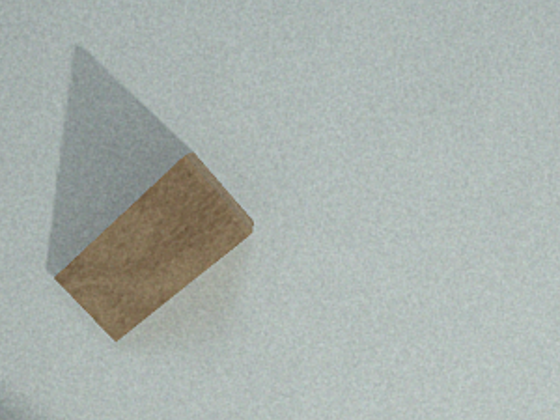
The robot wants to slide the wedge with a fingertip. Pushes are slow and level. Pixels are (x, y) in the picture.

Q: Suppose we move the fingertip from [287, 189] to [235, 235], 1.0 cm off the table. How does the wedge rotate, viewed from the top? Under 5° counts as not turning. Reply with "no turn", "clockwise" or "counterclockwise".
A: clockwise
